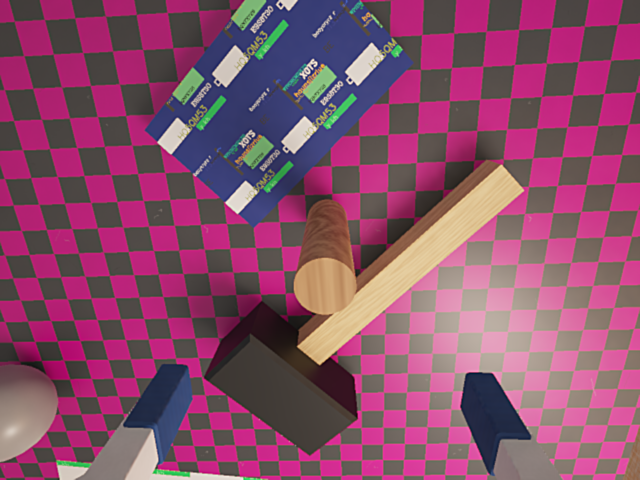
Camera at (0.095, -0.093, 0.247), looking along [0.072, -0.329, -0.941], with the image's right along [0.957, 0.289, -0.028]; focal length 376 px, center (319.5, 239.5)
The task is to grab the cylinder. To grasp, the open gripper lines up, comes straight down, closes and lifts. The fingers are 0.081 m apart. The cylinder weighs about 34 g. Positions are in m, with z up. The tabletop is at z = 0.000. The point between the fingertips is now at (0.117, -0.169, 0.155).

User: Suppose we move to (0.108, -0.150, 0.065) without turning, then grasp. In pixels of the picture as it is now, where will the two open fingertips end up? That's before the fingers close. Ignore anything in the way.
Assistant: (241, 226) and (401, 229)

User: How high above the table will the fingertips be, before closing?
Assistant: 0.065 m

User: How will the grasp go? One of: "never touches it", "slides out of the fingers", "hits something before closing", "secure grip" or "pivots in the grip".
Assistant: slides out of the fingers
